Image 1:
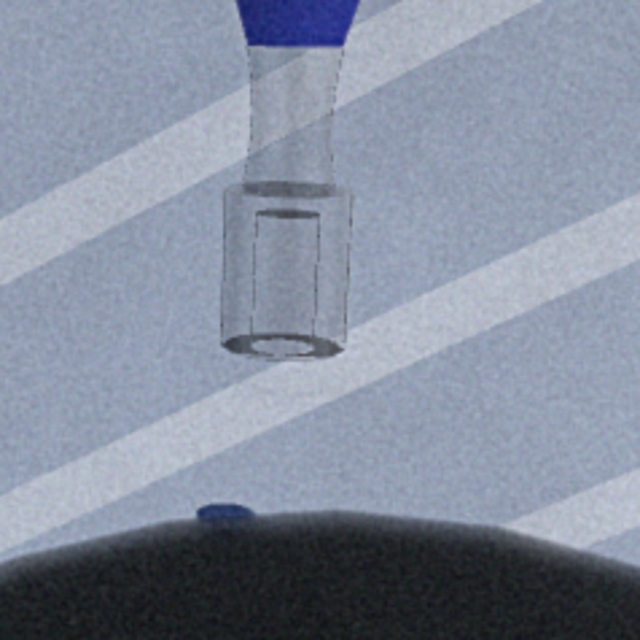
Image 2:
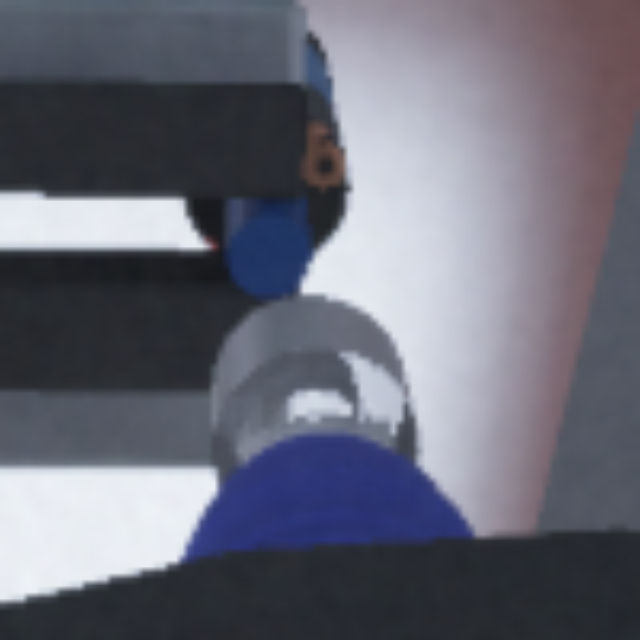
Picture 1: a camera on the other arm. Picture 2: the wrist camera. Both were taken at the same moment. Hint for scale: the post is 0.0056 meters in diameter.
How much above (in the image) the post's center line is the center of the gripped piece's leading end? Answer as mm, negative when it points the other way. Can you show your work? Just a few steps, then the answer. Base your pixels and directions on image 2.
Leading end at (309,388), post at (270,256)
Gap along the axis ≈ 15.7 mm
Pushed straight on, it lands at (303,330)
Its miss has a component of 73.7 px down in the image
Scale that way ≈ 14.97 px/mm
Offset = 73.7 / 14.97 = 4.9 mm
Answer: -4.9
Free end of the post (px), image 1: (225,513)
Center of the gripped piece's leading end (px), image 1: (282,347)
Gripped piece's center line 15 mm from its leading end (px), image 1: (289,184)
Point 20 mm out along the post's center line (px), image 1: (232,306)
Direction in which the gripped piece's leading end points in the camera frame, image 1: [-0.02, 0.96, 0.27]
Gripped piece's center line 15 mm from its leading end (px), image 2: (316,453)
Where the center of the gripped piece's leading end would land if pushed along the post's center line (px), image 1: (275,505)
